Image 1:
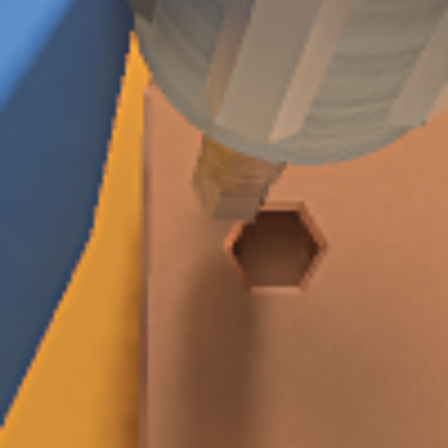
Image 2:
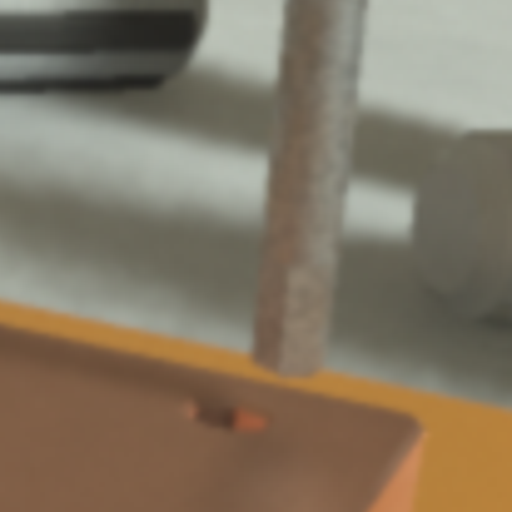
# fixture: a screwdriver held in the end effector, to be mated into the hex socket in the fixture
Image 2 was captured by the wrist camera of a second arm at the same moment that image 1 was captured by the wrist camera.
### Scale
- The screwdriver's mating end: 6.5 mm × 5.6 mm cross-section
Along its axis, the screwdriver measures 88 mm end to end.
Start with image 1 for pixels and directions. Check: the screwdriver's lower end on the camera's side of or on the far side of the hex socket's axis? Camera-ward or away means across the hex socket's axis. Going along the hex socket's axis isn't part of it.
Far side

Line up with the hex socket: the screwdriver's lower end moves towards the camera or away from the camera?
Towards

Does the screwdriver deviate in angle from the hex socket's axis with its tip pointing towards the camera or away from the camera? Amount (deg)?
Away, 1°

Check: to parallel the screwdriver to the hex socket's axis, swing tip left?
No
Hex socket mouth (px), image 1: [275, 246]
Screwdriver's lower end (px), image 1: [231, 186]
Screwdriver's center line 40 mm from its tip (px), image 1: [291, 23]
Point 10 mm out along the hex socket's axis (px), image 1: [277, 212]
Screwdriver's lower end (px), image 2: [288, 364]
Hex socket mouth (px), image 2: [226, 412]
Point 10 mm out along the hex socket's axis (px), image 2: [243, 297]
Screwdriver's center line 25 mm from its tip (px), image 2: [318, 76]
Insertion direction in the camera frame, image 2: [-0.12, 0.95, 0.29]
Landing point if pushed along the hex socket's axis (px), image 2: [281, 410]
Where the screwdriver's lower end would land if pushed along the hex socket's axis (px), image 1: [231, 200]
